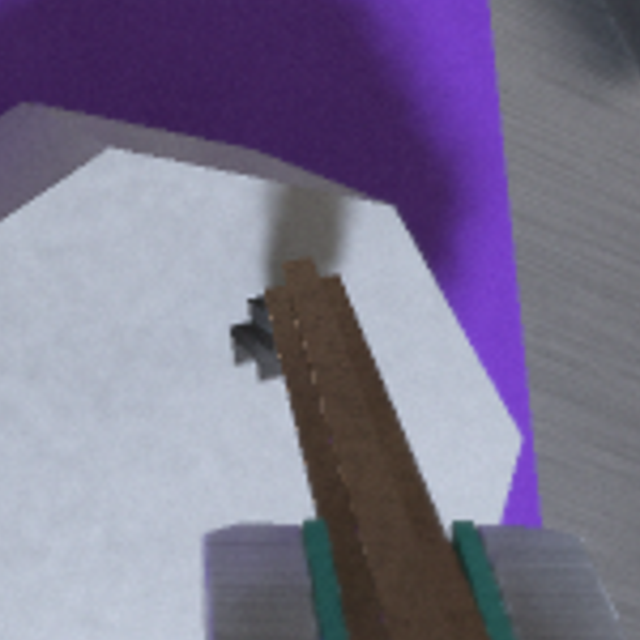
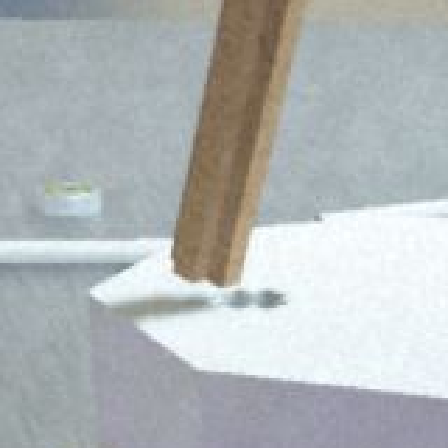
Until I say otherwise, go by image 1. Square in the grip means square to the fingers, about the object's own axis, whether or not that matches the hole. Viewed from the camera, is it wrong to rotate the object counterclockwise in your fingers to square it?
Yes

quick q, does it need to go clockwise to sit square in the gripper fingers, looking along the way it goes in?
yes

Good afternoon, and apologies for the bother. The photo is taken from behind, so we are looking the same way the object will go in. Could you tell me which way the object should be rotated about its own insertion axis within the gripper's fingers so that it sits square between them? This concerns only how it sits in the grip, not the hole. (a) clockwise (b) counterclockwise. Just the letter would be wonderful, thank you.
a

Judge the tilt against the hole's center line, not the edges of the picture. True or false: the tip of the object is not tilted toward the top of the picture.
False

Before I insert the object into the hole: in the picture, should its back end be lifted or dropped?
Lifted

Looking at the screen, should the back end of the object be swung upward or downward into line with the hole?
upward

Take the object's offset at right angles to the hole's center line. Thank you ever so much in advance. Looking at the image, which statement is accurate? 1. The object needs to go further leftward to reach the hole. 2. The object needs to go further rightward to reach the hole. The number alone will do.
1

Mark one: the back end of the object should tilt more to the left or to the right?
right

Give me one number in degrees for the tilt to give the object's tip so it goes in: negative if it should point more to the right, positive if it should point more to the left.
+16.5°

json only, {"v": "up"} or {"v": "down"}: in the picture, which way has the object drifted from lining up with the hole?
{"v": "up"}

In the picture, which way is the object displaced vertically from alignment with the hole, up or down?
Up

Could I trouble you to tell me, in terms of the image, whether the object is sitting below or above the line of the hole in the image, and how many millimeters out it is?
Above, 5.3 mm
